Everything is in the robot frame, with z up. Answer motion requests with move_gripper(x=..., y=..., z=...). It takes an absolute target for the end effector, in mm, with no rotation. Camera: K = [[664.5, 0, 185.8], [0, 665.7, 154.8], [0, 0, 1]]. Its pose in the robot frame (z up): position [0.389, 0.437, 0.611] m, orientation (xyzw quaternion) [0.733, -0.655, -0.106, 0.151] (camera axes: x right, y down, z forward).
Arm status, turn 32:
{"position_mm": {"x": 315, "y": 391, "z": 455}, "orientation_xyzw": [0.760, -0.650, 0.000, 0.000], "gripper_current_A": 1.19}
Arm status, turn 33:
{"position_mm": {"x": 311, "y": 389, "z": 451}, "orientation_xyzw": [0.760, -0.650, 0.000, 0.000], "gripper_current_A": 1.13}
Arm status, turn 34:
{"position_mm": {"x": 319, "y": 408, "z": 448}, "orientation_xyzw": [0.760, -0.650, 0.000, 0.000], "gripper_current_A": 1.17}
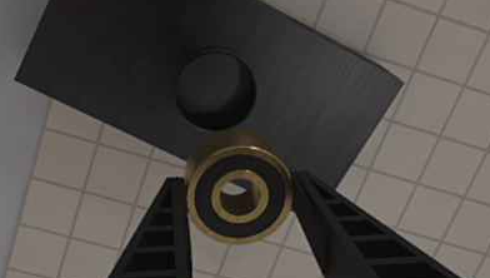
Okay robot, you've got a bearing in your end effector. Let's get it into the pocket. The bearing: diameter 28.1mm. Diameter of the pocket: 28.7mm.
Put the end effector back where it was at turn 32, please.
move_gripper(x=315, y=391, z=455)
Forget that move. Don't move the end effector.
move_gripper(x=319, y=408, z=448)
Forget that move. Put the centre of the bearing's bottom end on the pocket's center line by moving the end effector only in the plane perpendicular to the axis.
move_gripper(x=326, y=409, z=448)
